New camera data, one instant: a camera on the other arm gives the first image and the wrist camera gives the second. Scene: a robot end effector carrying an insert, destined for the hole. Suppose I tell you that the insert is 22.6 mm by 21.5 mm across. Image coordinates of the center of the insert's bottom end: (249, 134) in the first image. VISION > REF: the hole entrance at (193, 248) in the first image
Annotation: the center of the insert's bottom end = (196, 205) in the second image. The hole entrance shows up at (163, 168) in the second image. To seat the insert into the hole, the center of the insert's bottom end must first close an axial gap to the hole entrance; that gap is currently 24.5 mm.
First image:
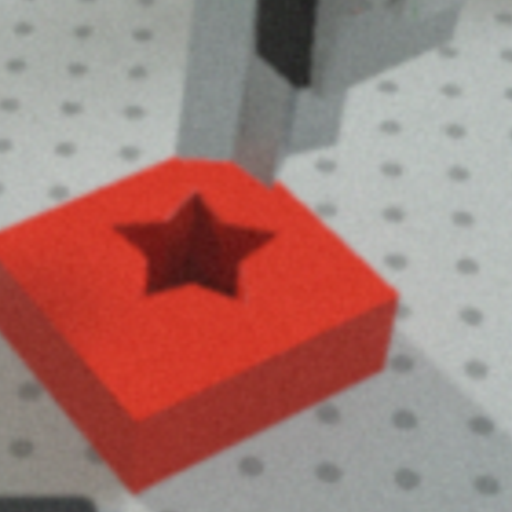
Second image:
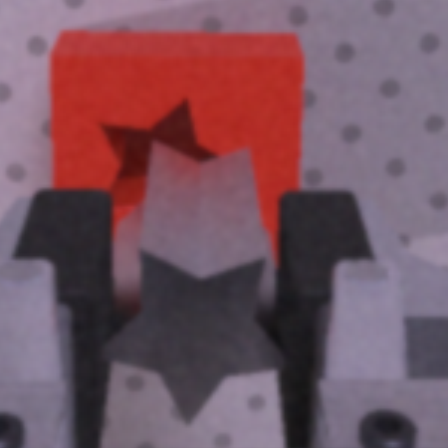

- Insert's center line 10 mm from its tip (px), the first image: (259, 75)
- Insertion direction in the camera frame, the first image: [0.02, 0.68, 0.73]
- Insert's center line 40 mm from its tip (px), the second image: (196, 329)
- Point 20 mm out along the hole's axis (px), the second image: (159, 215)
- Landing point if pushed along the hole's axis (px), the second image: (196, 148)
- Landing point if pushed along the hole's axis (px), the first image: (235, 261)
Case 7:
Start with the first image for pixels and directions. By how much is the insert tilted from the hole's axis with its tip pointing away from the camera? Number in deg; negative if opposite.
-2
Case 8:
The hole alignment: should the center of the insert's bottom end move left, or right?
Left
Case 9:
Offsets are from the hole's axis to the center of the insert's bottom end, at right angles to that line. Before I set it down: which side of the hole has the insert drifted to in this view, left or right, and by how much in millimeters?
Right, 6 millimeters
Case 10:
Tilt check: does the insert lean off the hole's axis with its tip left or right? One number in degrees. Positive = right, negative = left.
-2
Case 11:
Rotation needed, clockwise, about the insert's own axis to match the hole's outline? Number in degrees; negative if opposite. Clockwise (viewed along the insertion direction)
-22
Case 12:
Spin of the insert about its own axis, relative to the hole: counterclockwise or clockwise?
Clockwise
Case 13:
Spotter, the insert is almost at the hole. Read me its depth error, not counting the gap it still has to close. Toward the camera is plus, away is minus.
+2 mm
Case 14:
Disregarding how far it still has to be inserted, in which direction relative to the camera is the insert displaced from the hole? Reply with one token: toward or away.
toward
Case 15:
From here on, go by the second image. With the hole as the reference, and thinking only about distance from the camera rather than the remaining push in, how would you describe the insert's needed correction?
Further from the camera
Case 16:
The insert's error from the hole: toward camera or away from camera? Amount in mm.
Toward camera, 4 mm.
